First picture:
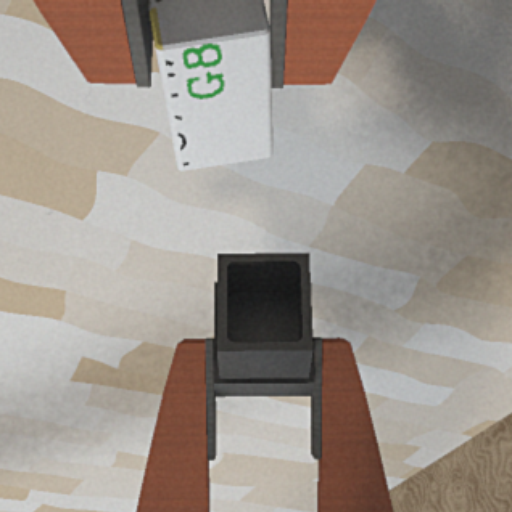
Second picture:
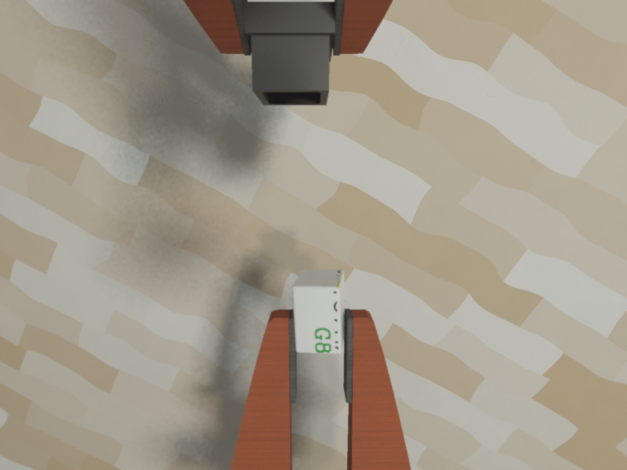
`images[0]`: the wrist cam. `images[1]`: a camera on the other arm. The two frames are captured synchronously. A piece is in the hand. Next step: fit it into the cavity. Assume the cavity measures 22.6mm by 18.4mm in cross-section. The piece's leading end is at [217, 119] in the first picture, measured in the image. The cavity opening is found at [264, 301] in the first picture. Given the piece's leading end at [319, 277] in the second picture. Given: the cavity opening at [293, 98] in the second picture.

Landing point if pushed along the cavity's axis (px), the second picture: [319, 98]
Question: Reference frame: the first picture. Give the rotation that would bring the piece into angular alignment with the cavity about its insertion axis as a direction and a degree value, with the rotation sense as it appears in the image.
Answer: clockwise 9 deg
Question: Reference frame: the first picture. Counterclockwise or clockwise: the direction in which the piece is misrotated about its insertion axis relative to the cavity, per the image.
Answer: counterclockwise
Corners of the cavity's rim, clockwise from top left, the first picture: [226, 261], [300, 261], [303, 342], [226, 342]
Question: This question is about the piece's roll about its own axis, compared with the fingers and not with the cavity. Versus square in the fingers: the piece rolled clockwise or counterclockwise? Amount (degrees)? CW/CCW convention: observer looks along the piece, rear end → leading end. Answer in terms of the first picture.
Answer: Counterclockwise, 9°
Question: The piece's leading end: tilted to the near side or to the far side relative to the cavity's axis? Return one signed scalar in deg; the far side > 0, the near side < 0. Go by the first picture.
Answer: -3
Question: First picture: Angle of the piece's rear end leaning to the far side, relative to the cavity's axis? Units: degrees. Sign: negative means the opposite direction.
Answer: 3
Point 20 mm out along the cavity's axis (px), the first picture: [265, 254]
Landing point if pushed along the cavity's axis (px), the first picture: [227, 302]
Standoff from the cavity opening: 62 mm
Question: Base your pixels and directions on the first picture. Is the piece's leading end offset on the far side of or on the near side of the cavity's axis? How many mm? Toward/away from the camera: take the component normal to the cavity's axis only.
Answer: 0 mm
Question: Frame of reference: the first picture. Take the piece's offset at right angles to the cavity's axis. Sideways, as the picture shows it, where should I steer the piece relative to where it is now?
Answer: Further right
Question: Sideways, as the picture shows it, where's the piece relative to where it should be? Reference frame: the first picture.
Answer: Too far left
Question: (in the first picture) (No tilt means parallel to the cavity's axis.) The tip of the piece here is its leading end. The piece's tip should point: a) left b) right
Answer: a
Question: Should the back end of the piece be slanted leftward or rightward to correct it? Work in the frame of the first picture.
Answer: It should be slanted rightward.
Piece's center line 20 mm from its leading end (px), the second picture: [321, 328]
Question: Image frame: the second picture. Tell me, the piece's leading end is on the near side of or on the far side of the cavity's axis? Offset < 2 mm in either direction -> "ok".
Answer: ok
